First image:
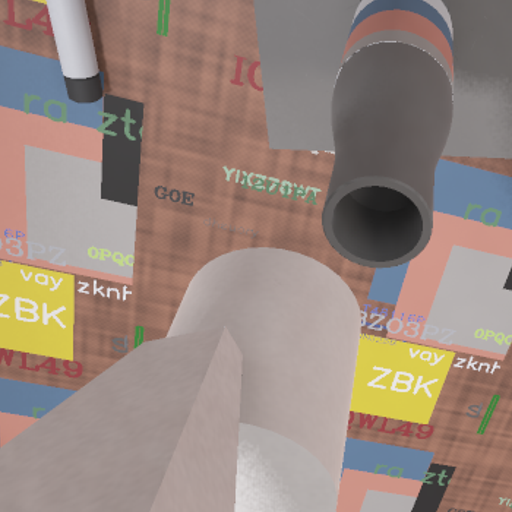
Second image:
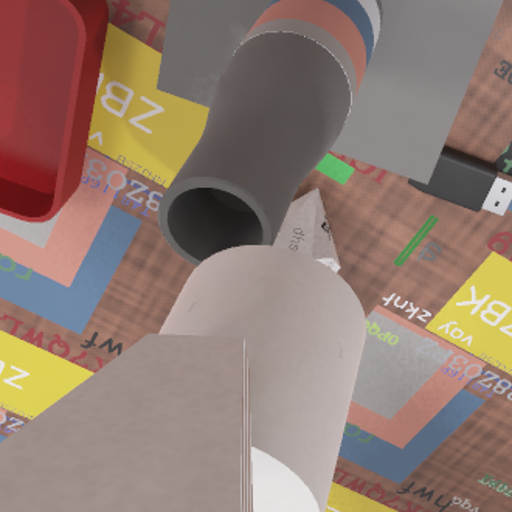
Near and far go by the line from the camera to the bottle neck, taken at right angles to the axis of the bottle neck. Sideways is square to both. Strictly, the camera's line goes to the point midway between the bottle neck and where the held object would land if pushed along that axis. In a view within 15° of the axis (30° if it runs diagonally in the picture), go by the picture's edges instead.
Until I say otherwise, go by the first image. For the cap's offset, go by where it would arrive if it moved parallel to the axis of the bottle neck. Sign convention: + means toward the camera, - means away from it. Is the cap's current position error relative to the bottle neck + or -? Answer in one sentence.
The error is -.
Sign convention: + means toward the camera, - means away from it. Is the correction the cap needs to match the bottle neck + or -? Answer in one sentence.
The correction is +.
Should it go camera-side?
Yes.
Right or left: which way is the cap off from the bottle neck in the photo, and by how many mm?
Left, 10.0 mm
